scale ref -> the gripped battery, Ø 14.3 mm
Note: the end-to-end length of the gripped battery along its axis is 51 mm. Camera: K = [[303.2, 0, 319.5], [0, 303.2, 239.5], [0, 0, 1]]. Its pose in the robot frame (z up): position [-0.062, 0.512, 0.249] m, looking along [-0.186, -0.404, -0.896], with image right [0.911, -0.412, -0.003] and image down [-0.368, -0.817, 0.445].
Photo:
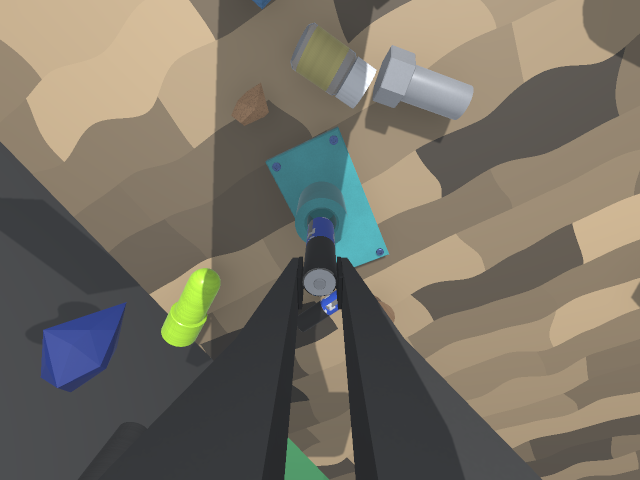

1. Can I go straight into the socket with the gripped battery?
Yes. It's lined up and straight, so slide it straight in.
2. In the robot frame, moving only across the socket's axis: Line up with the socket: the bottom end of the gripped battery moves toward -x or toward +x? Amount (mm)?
0 mm
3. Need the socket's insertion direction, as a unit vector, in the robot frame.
[0.00, 0.00, -1.00]
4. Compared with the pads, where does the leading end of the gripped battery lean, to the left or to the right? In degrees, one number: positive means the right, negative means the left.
1
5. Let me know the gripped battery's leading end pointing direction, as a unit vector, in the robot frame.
[0.02, 0.03, -1.00]
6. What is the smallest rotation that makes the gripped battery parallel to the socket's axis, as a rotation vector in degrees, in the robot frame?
[-2, 1, 0]
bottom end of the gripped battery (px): (320, 228)
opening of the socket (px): (321, 223)
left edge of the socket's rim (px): (306, 223)
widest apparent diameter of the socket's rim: 30 px
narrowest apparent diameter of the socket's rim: 27 px
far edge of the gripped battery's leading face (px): (320, 239)
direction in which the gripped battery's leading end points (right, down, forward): [0.01, -0.47, 0.88]
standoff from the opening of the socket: 9 mm
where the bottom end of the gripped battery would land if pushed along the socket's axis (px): (320, 222)
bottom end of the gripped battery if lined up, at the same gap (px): (321, 229)
